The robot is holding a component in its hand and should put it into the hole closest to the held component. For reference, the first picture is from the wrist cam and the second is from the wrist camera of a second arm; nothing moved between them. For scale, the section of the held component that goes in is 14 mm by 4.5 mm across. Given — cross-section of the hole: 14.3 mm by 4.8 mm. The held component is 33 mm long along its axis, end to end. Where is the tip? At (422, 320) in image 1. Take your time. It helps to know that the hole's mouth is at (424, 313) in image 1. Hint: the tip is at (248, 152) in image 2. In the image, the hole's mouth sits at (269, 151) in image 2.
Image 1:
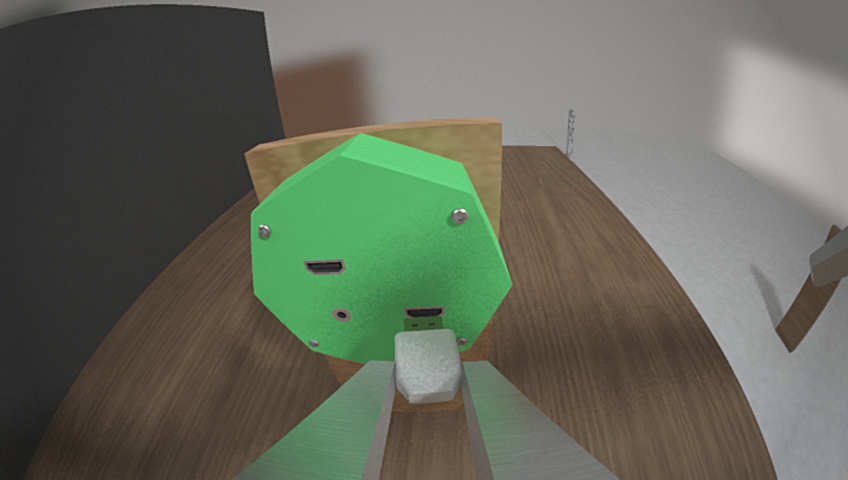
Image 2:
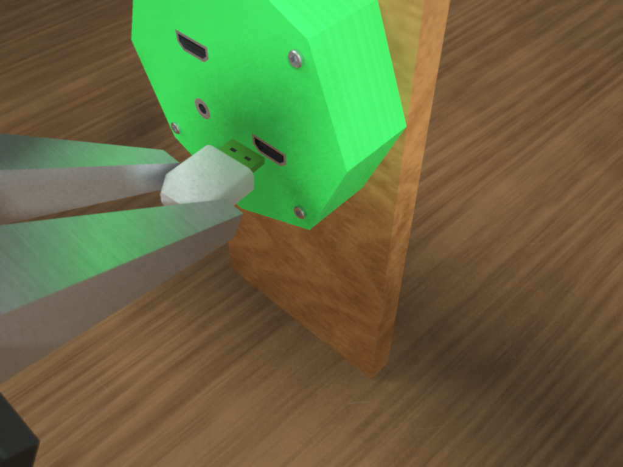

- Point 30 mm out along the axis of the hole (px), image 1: (423, 375)
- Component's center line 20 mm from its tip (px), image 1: (427, 363)
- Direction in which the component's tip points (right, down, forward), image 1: [-0.09, -0.50, 0.86]
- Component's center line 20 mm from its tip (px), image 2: (207, 184)
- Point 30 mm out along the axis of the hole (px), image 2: (202, 196)
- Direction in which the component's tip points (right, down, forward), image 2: [0.60, -0.58, 0.56]
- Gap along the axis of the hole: 0.0089 m
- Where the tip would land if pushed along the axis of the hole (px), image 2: (267, 140)
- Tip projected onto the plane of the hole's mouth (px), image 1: (422, 304)
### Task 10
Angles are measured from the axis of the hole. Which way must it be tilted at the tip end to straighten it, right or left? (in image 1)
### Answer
right
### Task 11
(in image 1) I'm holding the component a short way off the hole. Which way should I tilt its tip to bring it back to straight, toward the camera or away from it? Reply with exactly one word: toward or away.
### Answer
toward
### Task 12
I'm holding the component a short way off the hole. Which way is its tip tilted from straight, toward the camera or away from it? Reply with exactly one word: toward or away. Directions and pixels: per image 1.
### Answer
away
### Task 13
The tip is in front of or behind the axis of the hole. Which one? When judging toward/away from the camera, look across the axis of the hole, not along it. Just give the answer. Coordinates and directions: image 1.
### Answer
In front
